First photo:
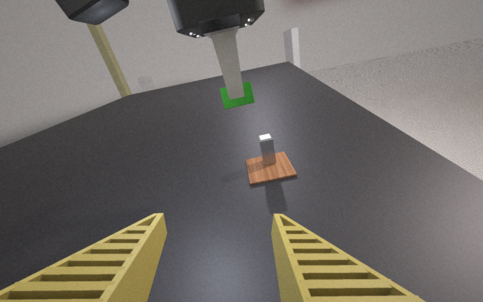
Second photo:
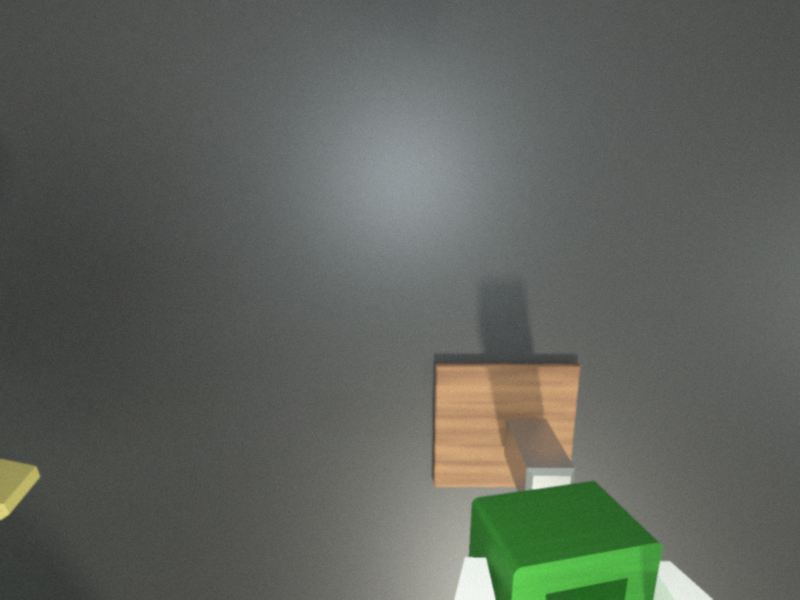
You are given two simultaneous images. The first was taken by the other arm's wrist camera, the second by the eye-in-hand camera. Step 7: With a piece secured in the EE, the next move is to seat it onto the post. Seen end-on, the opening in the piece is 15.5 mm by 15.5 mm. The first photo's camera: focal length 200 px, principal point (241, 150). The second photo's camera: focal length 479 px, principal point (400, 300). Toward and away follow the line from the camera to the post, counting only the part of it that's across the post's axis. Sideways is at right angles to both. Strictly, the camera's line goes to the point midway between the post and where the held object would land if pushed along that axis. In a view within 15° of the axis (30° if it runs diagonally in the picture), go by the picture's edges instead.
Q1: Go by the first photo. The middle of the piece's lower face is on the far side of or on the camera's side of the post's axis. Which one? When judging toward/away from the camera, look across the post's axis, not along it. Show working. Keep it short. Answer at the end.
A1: The first photo: leading end at (239, 105), post at (264, 136)
The second photo: leading end at (530, 546), post at (550, 492)
Let g be the gap along the axis, d the offset away from the first photo's camera, and s the offset to the right in the first photo
s ≈ -19.6 mm
In the first photo it looks 33.0 mm out along the axis: 0.91 g + 0.41 d + 0.02 s = 33.0
In the second photo it looks -8.4 mm across the axis (right is positive): 0.87 d - 0.49 s = -8.4
Solving: g = 46.0 mm, d = -20.7 mm
Final answer: camera's side
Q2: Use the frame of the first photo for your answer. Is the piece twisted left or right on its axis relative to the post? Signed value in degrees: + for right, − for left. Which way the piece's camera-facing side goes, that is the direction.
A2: -1
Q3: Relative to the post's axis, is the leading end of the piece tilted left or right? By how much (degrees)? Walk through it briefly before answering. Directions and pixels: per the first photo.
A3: Leading end at (239, 105)
10 mm back along its center line: (237, 95)
If it were straight, that would be at (237, 95)
The difference has a component of 0.3 px left
At about 1.07 px/mm, that's 0.3 / 1.07 = 0.3 mm
Its tail end leans asin(0.3 / 10) = 2° that way, so its leading end points right
Final answer: right, 2°
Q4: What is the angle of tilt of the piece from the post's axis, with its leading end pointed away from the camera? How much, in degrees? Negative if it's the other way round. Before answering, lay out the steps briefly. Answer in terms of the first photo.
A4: If it were straight, the piece would be seen about 75° from end-on
It's seen about 89° from end-on
Its tail end leans 89 - 75 = 14° away from the camera, so its leading end points towards the camera
Final answer: -14
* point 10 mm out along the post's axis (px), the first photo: (263, 128)
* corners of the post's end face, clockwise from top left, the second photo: (533, 476), (570, 476), (567, 508), (530, 508)
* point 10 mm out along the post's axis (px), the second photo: (560, 514)
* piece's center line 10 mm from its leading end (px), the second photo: (557, 585)
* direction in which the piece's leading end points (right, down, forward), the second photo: [-0.23, -0.23, 0.95]
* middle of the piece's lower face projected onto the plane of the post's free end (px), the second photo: (491, 431)
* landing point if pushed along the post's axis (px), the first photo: (248, 148)
